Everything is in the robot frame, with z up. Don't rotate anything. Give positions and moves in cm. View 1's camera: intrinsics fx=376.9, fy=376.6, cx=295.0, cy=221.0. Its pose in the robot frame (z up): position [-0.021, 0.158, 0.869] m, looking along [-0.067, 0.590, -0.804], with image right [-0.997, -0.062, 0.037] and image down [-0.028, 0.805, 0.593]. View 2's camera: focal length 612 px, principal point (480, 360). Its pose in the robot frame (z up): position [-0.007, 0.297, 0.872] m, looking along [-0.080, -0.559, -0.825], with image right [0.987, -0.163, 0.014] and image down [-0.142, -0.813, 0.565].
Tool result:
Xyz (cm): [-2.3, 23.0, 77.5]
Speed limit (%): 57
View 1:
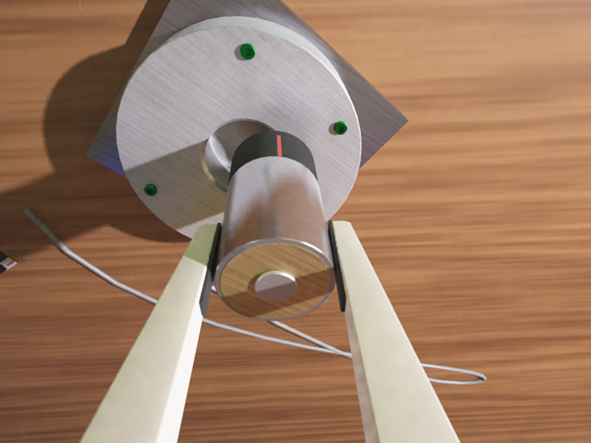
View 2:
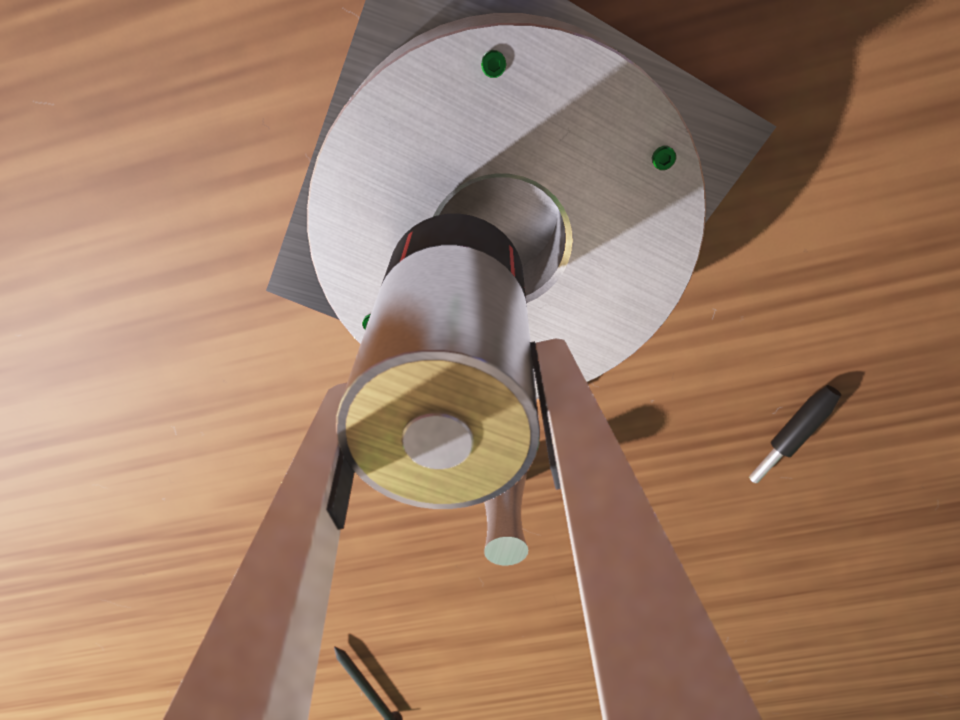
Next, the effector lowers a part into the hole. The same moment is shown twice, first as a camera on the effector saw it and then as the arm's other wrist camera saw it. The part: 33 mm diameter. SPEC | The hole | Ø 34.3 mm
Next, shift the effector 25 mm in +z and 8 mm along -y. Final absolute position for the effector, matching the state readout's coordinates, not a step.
[-2.3, 22.2, 80.0]
